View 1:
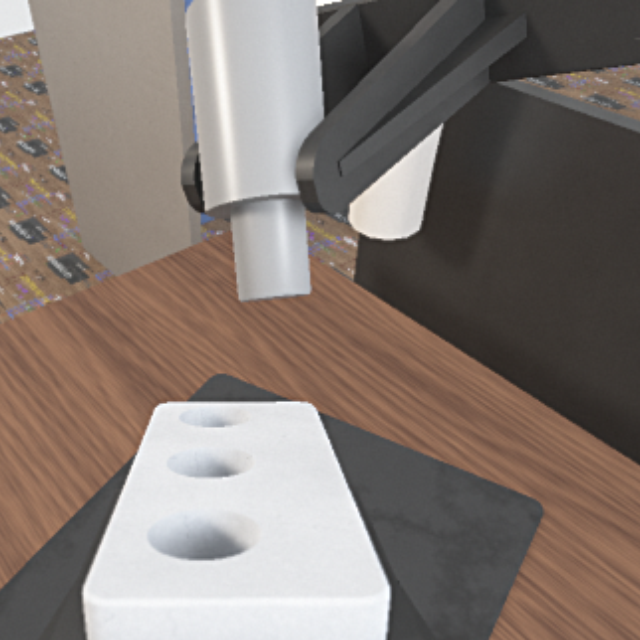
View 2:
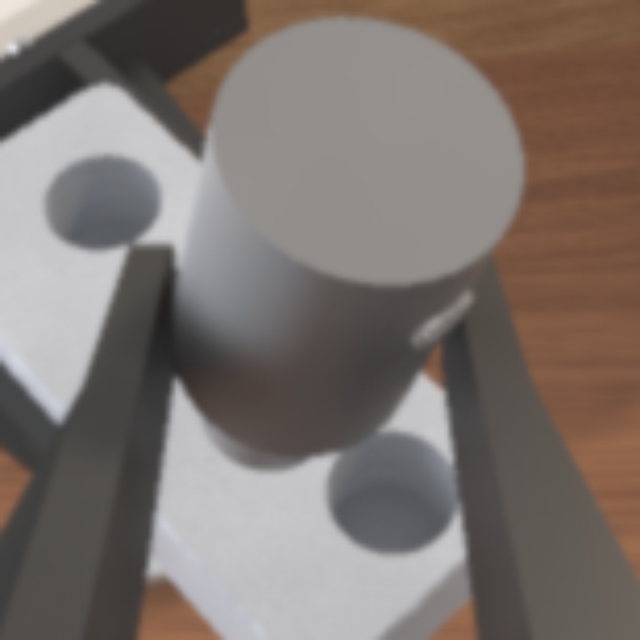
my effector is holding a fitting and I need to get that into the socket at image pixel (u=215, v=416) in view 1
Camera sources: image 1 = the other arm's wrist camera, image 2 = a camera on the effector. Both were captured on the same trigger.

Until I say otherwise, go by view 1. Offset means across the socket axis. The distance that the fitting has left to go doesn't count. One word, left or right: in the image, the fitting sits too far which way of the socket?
right
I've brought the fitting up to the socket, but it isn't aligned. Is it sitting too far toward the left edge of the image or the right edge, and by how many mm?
The right edge, 13.4 mm
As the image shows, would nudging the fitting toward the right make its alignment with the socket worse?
Yes
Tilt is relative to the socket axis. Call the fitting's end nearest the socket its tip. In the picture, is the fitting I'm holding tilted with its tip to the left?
No
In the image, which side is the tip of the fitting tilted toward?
Right
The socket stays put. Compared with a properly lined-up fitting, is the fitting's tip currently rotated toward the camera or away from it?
The tip is rotated 9° toward the camera.
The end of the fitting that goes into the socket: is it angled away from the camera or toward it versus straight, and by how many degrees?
Toward the camera, 9°
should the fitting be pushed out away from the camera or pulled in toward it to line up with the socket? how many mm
pushed out away from the camera, 8.5 mm
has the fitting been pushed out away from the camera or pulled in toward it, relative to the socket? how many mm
pulled in toward the camera, 8.5 mm
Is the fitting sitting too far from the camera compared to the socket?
No
